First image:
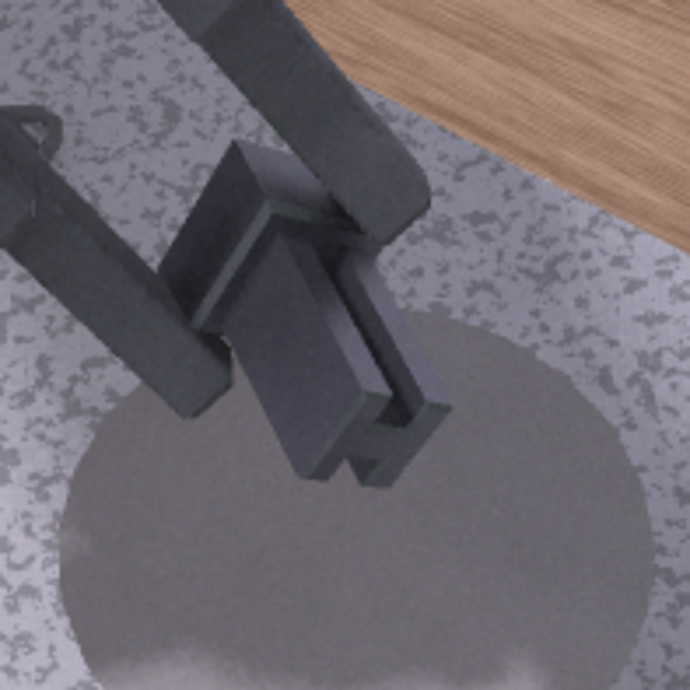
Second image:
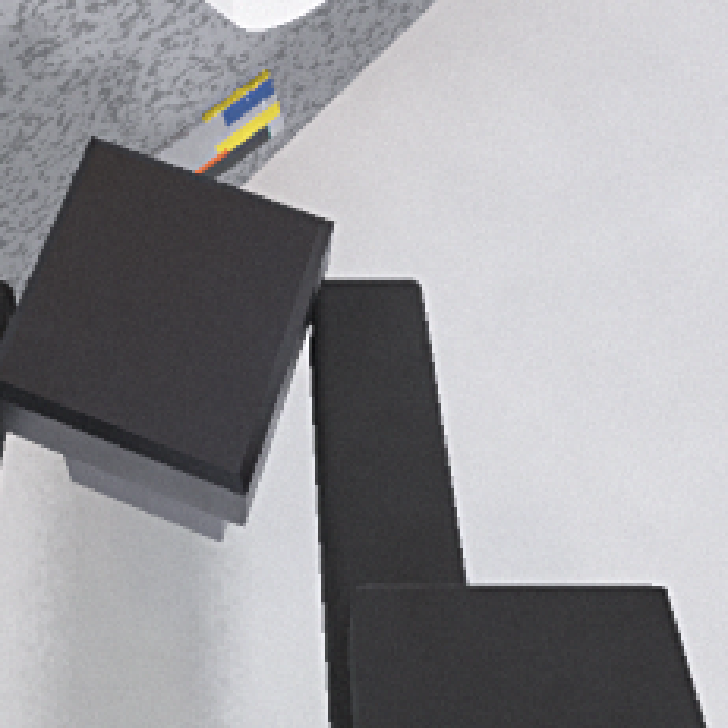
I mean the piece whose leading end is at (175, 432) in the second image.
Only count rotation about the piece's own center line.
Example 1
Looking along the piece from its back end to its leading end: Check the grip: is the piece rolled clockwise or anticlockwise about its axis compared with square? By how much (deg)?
Clockwise, 20°
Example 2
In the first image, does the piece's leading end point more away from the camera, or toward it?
Toward
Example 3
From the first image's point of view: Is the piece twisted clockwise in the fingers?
No
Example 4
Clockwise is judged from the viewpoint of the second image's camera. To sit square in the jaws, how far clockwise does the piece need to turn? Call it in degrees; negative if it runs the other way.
-20
